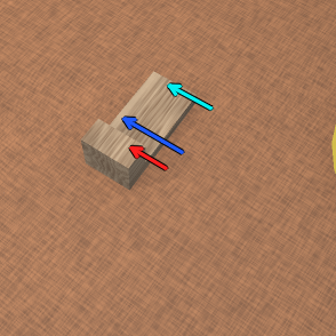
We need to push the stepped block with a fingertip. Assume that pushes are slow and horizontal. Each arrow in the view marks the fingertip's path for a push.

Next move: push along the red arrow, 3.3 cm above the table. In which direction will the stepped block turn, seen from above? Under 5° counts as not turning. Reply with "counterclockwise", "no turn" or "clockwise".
clockwise
